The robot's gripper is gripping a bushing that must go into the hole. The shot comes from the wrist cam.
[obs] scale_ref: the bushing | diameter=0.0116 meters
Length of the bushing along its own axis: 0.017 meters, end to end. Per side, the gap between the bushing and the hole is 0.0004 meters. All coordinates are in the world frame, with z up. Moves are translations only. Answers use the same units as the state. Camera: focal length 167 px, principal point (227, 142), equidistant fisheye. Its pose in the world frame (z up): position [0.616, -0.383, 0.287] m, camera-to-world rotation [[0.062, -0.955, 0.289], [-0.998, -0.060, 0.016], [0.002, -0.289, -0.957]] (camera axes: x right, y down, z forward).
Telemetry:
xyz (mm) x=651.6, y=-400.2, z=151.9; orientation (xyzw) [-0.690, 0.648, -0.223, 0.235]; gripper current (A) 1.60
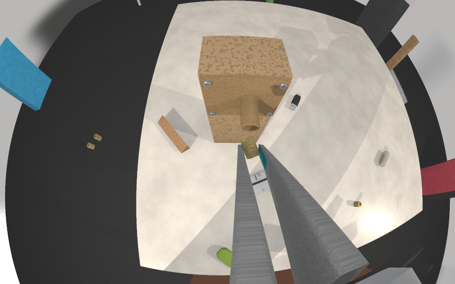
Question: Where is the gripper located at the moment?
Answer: x=651.6, y=-400.2, z=151.9
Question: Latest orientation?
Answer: [-0.690, 0.648, -0.223, 0.235]
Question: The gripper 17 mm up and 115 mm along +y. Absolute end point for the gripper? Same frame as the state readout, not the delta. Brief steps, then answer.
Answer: Now at x=651.6, y=-400.2, z=151.9
Move by x=0.0, y=115.0, z=17.0
x: 651.6 + 0.0 = 651.6
y: -400.2 + 115.0 = -285.2
z: 151.9 + 17.0 = 168.9
Final answer: x=651.6, y=-285.2, z=168.9
